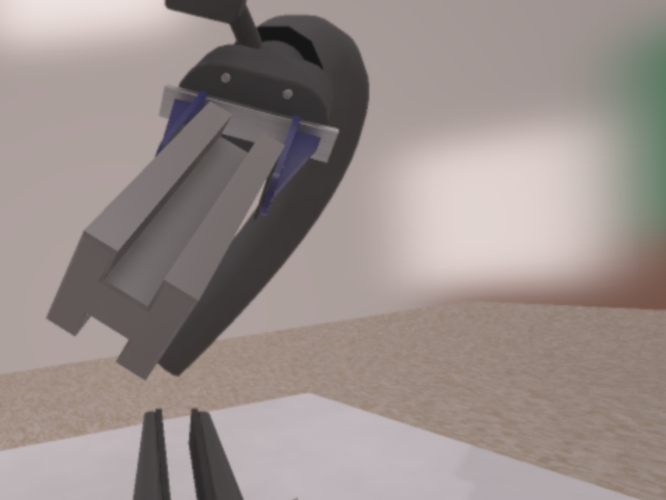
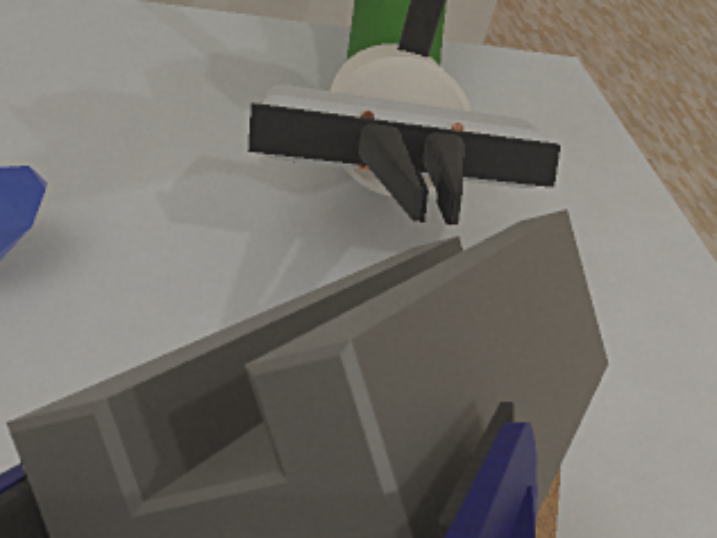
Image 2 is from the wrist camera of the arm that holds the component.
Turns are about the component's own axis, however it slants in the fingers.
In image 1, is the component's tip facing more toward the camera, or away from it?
toward
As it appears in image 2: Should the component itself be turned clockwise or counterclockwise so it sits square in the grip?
clockwise
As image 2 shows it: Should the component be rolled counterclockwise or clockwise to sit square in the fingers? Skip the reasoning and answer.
clockwise
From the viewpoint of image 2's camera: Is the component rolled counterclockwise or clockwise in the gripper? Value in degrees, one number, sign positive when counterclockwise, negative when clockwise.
14
